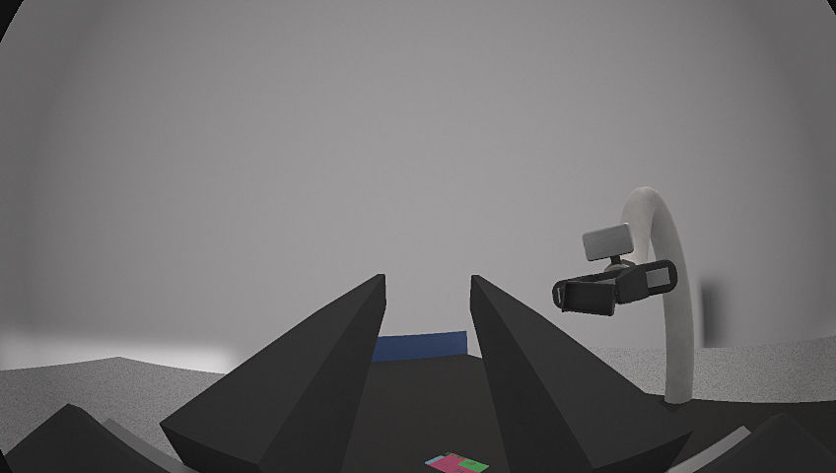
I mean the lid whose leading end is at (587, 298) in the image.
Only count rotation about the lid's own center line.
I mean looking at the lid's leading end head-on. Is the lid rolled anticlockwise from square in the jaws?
No
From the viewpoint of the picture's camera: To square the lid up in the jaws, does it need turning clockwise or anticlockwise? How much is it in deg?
Anticlockwise, 13°
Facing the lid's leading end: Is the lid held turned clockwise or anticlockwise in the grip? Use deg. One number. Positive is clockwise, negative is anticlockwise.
+13
